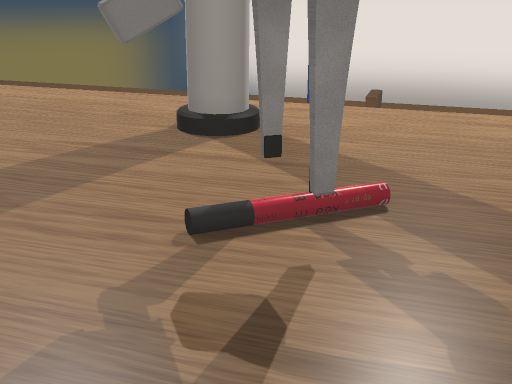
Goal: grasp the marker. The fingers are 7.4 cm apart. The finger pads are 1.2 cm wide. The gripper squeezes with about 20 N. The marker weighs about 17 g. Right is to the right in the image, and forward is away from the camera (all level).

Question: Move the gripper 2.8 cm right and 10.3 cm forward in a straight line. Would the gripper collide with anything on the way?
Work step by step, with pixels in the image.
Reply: Path of the gripper's tip: (293, 172) to (320, 134)
Height above the table: 3.2 cm to 3.2 cm
Nothing is in the way.
Answer: No.
